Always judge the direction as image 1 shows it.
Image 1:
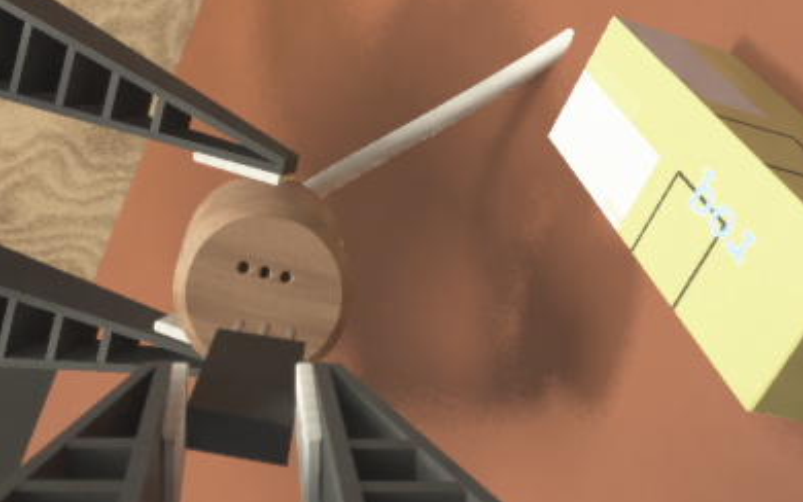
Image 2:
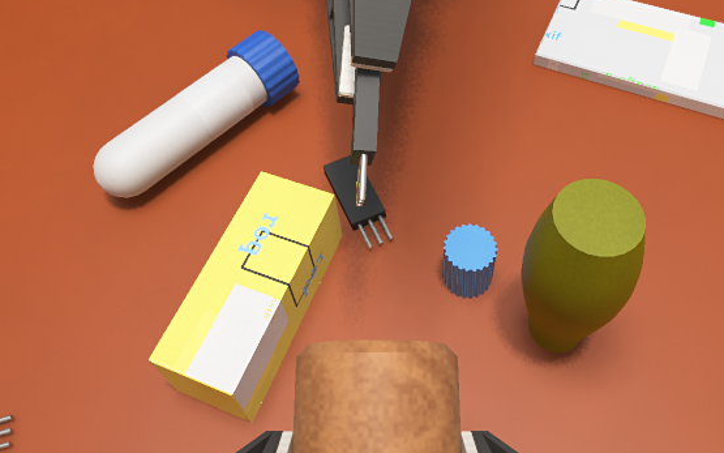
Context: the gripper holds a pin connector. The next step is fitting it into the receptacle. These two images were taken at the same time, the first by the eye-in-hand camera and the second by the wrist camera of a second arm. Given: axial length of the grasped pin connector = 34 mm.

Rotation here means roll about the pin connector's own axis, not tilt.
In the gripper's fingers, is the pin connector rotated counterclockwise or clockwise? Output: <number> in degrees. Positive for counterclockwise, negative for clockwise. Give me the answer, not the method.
-7

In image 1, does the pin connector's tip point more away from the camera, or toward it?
away

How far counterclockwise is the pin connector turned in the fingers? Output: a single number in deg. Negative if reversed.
-7
